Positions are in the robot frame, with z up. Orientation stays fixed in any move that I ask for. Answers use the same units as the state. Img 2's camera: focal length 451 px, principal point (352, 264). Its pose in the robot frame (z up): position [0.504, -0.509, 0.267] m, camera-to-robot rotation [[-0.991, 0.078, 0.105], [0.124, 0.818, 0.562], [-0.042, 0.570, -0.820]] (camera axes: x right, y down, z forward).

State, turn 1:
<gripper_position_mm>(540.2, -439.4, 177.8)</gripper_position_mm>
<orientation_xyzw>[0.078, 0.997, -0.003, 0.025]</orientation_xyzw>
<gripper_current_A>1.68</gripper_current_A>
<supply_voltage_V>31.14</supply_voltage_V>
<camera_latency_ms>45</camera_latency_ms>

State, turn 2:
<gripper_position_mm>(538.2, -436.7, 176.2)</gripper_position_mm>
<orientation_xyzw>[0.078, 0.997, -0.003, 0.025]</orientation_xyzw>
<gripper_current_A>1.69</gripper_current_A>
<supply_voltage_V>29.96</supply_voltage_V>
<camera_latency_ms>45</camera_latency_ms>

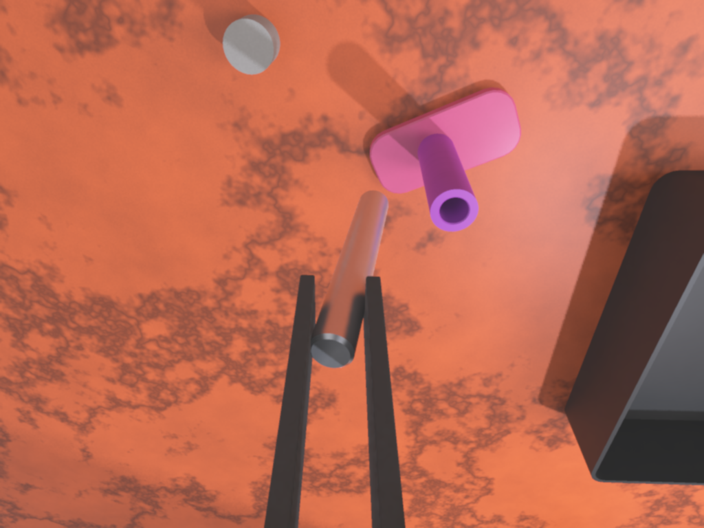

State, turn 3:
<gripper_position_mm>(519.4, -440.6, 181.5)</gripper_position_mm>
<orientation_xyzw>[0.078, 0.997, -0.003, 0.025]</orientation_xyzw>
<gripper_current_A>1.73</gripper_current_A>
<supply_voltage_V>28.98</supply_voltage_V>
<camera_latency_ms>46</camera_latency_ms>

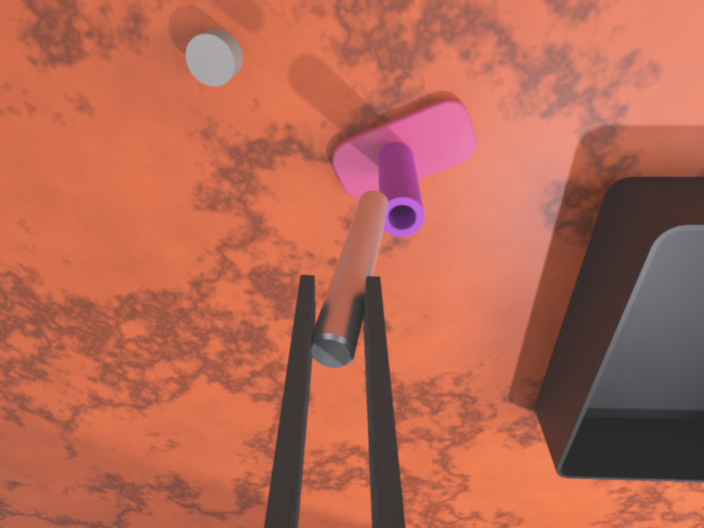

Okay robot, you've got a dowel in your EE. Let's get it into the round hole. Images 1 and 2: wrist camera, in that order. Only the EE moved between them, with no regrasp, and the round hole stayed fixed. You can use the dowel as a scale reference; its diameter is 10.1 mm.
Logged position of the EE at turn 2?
(538.2, -436.7, 176.2)
